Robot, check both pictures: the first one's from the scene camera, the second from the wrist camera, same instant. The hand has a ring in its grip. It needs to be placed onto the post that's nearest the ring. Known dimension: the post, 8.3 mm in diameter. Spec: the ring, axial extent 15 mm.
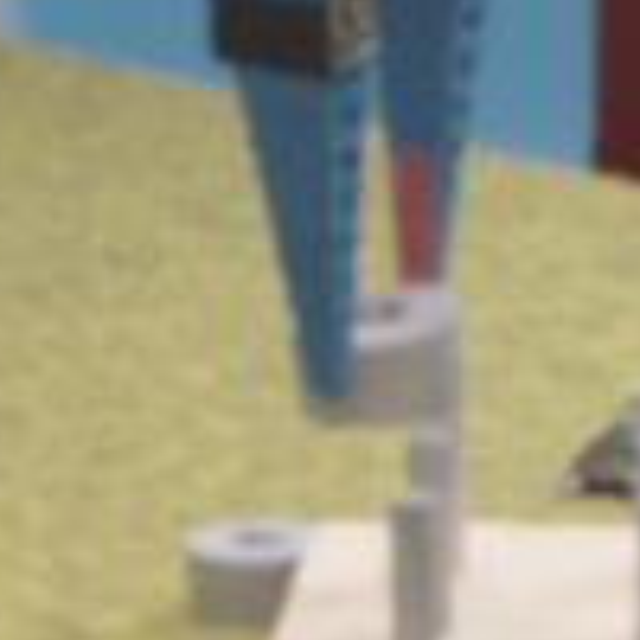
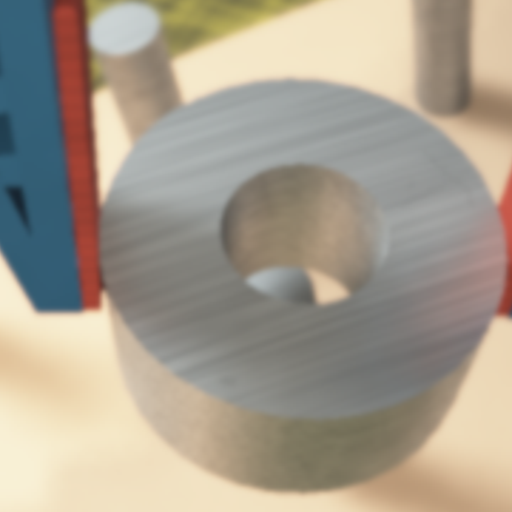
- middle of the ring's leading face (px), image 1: (383,398)
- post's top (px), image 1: (428,437)
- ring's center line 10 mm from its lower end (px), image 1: (377,342)
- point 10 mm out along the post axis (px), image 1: (428,379)
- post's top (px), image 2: (271,294)
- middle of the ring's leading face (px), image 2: (291,328)
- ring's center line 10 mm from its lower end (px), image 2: (300,266)
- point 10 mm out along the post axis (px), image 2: (256,235)
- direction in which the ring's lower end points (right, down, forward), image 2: [0.04, 0.33, 0.94]
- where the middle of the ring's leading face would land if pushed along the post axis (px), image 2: (299,363)
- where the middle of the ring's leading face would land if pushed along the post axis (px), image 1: (384,435)

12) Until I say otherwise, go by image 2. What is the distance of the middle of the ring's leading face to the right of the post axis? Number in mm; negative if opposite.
1.1

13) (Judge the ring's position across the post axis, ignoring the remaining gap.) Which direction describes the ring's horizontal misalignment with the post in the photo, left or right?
Right

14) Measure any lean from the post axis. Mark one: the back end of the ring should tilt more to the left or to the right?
left

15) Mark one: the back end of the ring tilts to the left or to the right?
right

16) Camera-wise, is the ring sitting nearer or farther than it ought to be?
nearer

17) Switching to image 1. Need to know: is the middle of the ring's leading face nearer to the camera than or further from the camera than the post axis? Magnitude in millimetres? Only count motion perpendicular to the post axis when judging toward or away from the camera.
1.2 mm further

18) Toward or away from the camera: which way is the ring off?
Away from the camera
